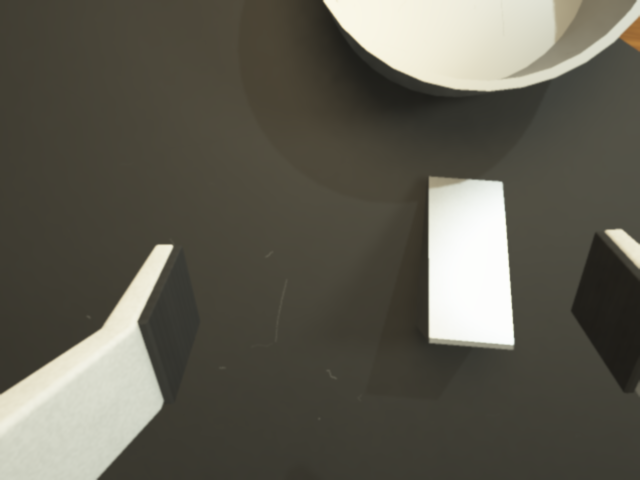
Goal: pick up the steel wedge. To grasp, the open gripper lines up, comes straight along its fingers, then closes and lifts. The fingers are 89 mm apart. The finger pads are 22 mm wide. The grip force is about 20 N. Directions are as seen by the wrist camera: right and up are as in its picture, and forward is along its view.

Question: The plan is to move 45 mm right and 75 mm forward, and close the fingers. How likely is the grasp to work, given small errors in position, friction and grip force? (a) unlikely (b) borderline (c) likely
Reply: b

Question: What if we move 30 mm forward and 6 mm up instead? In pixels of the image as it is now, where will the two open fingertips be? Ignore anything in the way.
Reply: [219, 254] and [524, 244]
